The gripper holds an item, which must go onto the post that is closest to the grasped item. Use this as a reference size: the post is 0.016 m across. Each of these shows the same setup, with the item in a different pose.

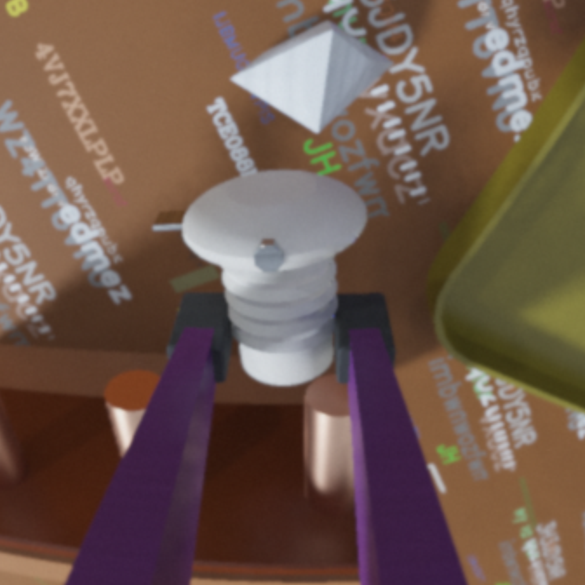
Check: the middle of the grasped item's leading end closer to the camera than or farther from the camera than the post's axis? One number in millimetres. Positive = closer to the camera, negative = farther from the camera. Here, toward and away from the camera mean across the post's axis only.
+6

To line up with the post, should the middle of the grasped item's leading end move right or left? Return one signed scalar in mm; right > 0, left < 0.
+12

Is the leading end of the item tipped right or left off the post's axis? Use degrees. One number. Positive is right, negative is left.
+4

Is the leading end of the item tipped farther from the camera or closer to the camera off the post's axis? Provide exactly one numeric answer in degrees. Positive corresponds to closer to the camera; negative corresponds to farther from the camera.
+1

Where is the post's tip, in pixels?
(337, 394)

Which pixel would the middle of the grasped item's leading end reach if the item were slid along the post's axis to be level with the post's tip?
(289, 411)

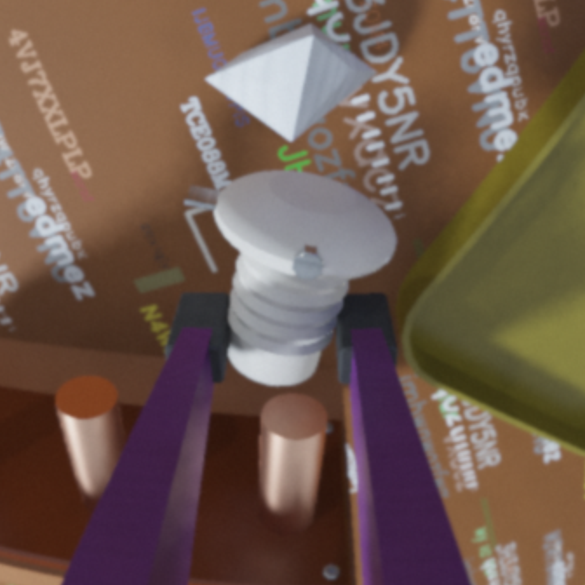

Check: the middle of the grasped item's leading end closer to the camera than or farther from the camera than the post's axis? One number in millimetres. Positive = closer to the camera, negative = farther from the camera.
-1

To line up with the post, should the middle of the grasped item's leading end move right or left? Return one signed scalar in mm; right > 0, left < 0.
+6

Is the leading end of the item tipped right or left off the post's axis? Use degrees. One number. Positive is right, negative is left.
-9

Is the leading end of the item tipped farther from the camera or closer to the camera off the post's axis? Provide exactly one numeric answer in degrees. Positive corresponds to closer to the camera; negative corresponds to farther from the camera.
0

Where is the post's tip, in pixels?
(294, 415)

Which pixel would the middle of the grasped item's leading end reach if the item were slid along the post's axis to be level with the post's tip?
(269, 410)

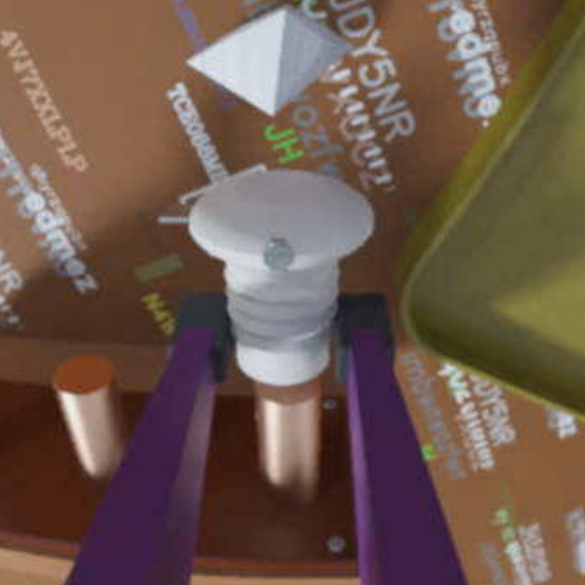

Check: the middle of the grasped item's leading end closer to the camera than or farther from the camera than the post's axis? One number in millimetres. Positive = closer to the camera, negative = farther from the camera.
+4

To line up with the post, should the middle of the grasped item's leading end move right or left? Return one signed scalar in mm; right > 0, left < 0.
+1

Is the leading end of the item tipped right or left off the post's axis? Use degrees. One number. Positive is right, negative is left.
0

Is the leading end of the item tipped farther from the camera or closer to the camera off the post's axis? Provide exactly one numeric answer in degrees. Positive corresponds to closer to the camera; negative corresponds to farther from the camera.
+1

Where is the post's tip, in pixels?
(287, 382)

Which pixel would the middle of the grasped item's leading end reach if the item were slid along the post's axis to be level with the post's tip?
(284, 395)

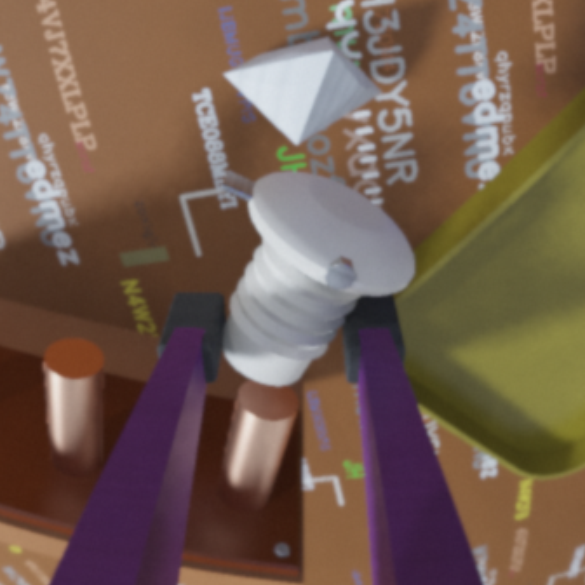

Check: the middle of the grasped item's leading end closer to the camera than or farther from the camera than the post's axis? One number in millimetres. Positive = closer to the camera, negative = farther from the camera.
+10

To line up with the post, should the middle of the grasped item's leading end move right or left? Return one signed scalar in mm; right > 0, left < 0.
+4

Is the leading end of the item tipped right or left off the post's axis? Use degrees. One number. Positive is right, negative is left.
-13

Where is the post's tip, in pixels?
(268, 398)

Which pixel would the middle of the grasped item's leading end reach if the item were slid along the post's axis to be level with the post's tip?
(245, 420)

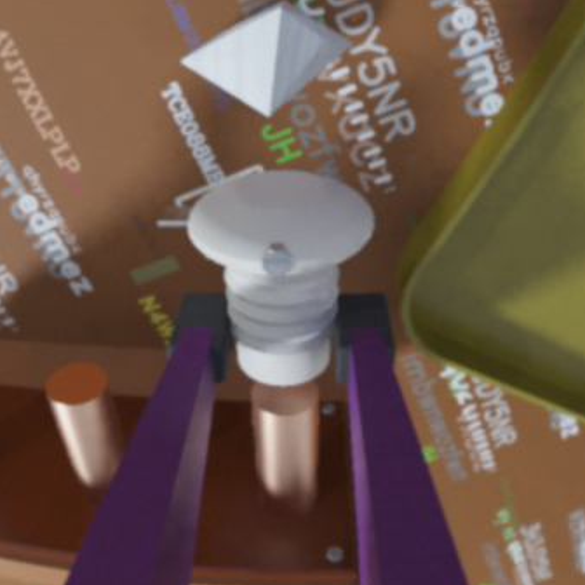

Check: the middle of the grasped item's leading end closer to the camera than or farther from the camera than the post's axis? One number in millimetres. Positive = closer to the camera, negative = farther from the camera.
0

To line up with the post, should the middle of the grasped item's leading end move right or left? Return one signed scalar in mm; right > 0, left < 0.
0

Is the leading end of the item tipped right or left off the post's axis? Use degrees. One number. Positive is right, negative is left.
0

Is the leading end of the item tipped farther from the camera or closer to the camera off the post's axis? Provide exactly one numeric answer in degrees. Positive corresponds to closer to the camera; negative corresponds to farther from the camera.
0

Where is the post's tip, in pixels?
(285, 392)

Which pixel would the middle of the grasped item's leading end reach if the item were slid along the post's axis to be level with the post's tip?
(285, 392)

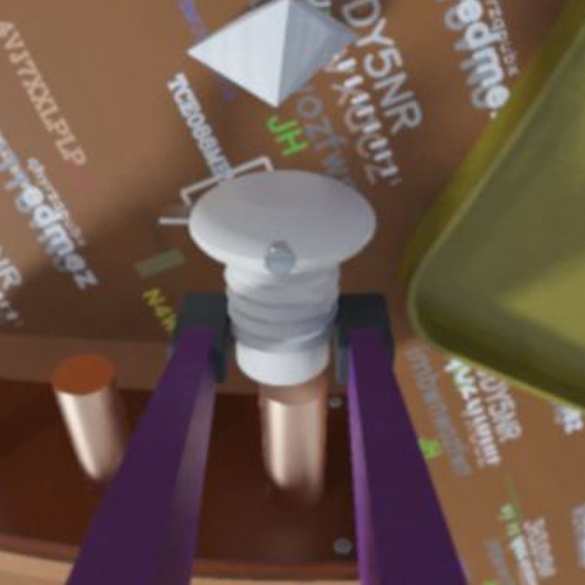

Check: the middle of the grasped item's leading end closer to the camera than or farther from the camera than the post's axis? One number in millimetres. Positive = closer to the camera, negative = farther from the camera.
+1

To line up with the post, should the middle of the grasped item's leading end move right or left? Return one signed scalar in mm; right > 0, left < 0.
+2

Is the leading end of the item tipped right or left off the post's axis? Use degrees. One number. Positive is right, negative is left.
-1

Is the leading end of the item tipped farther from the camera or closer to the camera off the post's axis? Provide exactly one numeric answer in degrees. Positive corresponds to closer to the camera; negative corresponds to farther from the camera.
0

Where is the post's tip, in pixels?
(293, 382)

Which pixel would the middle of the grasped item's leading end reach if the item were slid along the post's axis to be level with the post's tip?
(283, 385)

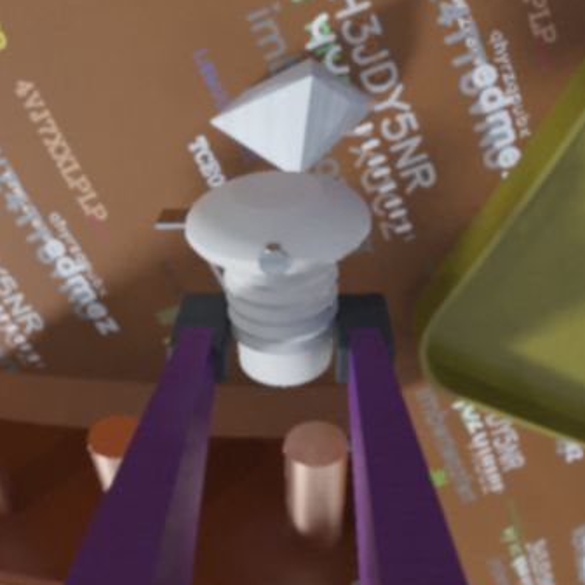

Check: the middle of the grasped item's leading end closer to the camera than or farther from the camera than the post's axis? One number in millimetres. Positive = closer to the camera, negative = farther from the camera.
-1

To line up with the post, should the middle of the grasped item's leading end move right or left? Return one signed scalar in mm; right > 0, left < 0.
+7

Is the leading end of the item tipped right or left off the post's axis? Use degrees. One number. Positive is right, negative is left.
+2

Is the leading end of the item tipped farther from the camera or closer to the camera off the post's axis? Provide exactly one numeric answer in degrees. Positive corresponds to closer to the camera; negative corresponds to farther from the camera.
0

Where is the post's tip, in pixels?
(316, 443)

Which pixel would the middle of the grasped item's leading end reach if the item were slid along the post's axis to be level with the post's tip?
(288, 440)

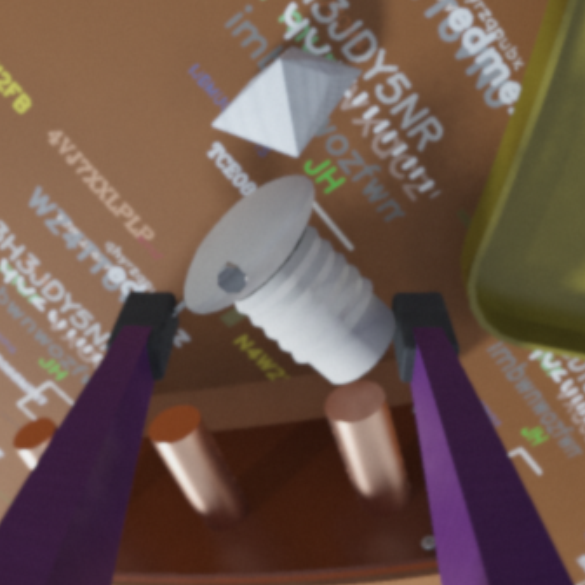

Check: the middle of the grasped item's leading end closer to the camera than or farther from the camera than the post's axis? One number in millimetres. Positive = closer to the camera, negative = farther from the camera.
+11

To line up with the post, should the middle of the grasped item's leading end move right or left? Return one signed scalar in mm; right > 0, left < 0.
-6

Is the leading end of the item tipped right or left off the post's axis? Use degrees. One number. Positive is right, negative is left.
+28

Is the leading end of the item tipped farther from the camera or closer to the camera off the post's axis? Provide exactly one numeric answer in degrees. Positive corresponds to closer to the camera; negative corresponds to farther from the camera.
+9

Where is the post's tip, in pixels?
(354, 401)

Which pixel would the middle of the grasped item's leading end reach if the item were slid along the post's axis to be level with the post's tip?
(384, 423)
